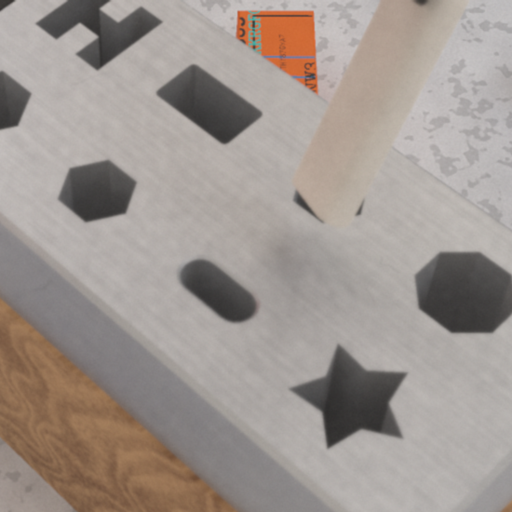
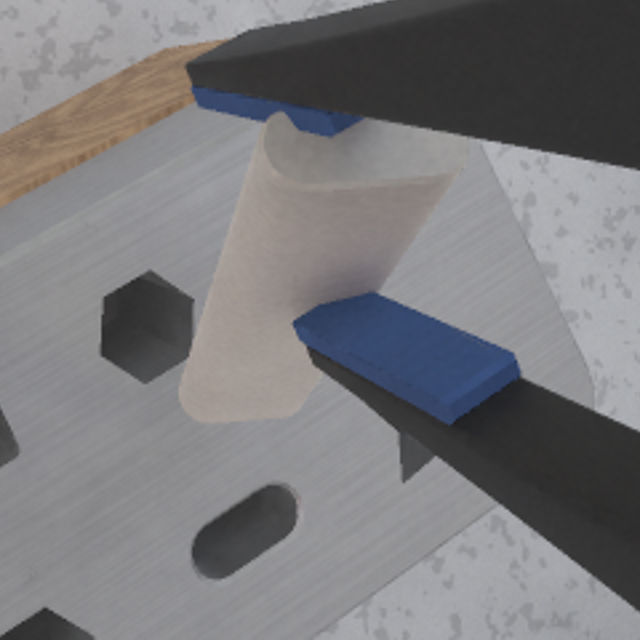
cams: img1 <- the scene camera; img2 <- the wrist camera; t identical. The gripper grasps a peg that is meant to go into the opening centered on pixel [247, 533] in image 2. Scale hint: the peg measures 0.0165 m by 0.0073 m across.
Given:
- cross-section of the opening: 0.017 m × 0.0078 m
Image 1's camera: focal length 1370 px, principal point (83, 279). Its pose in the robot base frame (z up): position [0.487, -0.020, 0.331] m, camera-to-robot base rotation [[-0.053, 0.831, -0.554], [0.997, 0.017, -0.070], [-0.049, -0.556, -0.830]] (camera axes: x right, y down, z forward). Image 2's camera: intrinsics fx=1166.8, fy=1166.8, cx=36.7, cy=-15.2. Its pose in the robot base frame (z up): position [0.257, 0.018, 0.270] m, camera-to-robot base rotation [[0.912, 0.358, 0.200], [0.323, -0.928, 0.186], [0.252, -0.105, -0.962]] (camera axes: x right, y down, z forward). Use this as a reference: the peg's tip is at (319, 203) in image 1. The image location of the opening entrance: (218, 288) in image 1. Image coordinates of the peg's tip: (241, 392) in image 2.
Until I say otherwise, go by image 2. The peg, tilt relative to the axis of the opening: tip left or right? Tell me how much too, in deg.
14° right
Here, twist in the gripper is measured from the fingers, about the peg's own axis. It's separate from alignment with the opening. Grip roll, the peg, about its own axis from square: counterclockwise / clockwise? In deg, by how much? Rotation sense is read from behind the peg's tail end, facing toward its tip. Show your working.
Across its tip, its midline runs from (182, 397) to (300, 388)
Square in the fingers, that would run from (192, 423) to (289, 362)
So it's rolled about 26° clockwise
Answer: 26° clockwise
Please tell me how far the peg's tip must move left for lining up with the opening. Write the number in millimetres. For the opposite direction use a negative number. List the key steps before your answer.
Tip at (241, 392), opening at (247, 533)
Gap along the axis ≈ 10.8 mm
Pushed straight in, it lands at (208, 374)
Its miss has a component of 36.3 px left
Scale that way ≈ 6.68 px/mm
Offset = 36.3 / 6.68 = 5.4 mm
Answer: -5.4
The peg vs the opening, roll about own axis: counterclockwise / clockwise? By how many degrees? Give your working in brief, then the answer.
Across its tip, its midline runs from (182, 397) to (300, 388)
Matched to the opening, that would run from (192, 423) to (289, 362)
So it's rolled about 26° clockwise
Answer: 26° clockwise
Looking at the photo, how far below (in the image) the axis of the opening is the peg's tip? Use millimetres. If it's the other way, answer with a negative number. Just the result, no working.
-21.6
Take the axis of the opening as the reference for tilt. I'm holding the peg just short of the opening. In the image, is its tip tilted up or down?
Down
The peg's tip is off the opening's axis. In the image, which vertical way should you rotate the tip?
Up
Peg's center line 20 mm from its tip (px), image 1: (366, 112)
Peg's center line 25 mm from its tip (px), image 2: (269, 334)
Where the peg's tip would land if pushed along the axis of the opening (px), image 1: (314, 236)
